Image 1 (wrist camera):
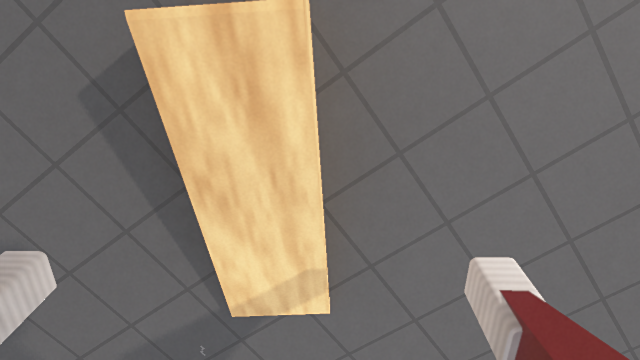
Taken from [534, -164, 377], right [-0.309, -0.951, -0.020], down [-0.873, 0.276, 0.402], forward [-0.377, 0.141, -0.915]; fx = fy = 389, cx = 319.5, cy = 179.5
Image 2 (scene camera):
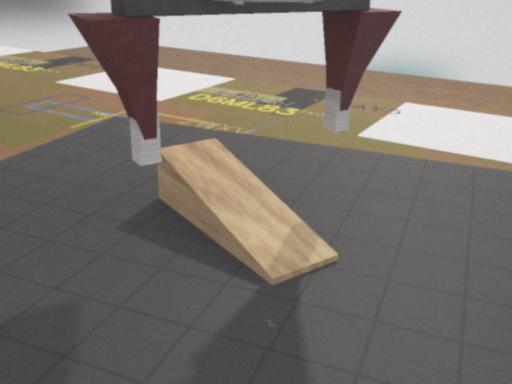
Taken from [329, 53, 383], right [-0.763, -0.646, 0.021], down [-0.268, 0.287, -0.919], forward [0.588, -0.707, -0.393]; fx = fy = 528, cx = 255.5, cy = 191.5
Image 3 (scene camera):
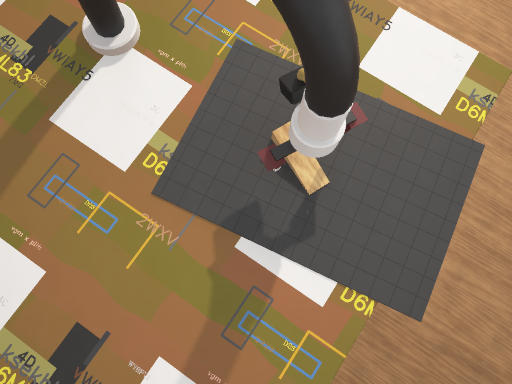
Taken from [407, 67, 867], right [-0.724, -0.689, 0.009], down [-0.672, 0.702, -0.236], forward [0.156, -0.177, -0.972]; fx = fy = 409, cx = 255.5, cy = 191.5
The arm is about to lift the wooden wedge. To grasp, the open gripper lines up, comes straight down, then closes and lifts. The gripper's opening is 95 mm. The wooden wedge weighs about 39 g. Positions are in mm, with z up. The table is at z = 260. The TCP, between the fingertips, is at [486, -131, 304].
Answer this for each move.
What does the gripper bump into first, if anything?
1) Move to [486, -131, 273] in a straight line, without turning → Nothing
